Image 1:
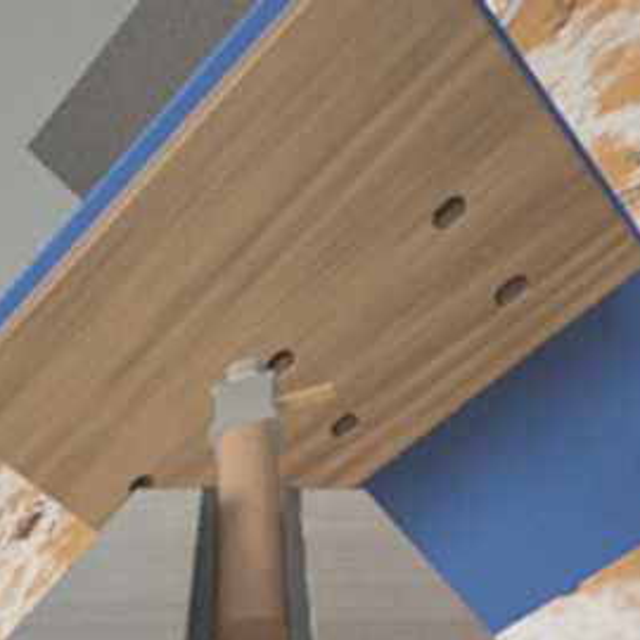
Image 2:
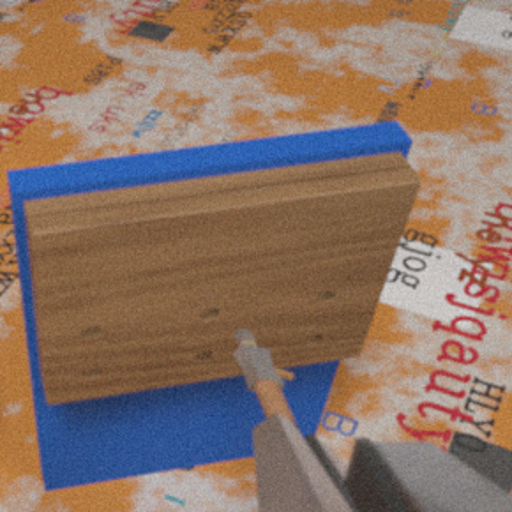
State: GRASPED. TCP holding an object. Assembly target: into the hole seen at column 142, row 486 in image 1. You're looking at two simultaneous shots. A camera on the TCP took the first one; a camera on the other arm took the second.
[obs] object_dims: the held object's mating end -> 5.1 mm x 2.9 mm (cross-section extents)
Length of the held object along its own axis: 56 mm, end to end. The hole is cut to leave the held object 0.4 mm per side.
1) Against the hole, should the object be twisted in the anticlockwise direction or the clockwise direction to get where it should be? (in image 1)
anticlockwise
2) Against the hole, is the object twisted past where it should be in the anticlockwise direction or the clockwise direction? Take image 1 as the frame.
clockwise
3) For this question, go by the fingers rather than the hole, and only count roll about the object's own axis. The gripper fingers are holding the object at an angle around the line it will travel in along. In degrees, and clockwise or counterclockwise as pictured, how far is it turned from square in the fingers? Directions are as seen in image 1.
16 degrees, counterclockwise
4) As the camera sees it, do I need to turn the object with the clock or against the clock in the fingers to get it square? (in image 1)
with
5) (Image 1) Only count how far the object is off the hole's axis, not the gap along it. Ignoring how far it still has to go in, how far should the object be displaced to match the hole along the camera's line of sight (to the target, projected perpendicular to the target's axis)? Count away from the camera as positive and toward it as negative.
+36 mm
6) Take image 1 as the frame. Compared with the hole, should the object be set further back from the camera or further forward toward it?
Further back
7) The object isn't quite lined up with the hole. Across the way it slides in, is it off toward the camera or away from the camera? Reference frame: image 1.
toward
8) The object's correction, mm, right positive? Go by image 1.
-15 mm
